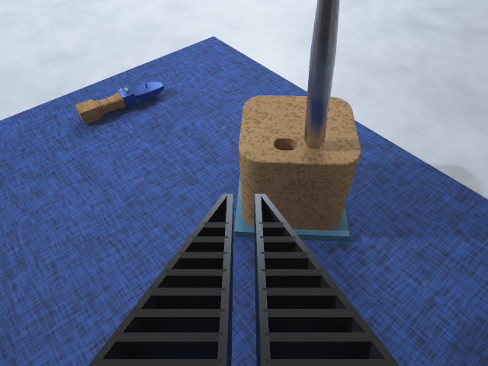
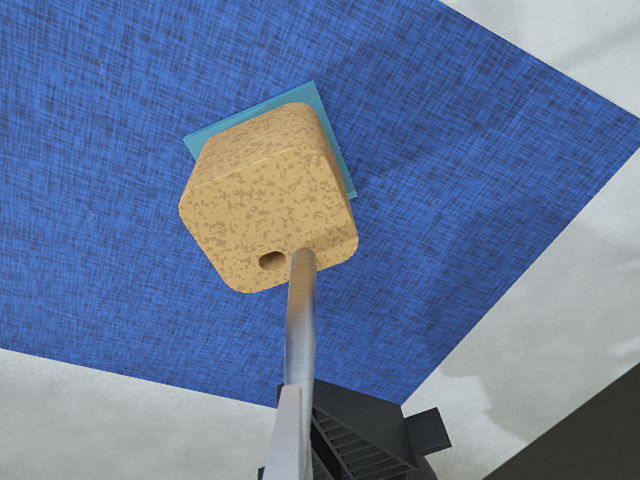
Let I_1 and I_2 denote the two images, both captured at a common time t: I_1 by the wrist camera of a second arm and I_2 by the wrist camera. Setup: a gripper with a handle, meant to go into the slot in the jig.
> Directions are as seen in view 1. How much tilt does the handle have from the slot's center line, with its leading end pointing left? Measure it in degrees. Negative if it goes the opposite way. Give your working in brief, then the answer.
Leading end at (313, 145)
50 mm back along its center line: (322, 56)
If it were straight, that would be at (328, 59)
The difference has a component of 5.5 px left
At about 2.36 px/mm, that's 5.5 / 2.36 = 2.3 mm
Its back end leans asin(2.3 / 50) = 3° that way, so its leading end points right
Answer: -3
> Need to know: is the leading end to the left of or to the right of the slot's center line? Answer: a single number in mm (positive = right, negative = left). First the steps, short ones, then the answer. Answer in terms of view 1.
Leading end at (313, 145), slot at (285, 144)
Gap along the axis ≈ 0.4 mm
Pushed straight in, it lands at (313, 146)
Its miss has a component of 27.9 px right
Scale that way ≈ 1.88 px/mm
Offset = 27.9 / 1.88 = 14.8 mm
Answer: +14.8
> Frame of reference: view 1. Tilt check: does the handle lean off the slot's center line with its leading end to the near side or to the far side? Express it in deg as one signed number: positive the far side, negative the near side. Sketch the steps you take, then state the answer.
Leading end at (313, 145)
50 mm back along its center line: (322, 56)
If it were straight, that would be at (328, 59)
The difference has a component of 3.0 px to the far side
At about 1.19 px/mm, that's 3.0 / 1.19 = 2.5 mm
Its back end leans asin(2.5 / 50) = 3° that way, so its leading end points to the near side
Answer: -3
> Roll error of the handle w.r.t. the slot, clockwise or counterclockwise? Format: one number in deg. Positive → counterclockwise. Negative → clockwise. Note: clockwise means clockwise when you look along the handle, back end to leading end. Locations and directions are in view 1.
-12
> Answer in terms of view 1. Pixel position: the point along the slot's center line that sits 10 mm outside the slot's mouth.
(286, 129)
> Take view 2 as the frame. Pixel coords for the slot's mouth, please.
(272, 261)
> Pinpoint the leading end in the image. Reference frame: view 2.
(303, 252)
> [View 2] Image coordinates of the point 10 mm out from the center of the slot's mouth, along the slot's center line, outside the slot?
(271, 275)
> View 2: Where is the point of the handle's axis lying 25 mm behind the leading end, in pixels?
(302, 287)
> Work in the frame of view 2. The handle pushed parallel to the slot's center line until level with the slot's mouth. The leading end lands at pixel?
(303, 251)
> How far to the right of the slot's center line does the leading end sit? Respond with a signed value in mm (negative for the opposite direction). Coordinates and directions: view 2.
+14.0
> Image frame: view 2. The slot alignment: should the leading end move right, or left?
left
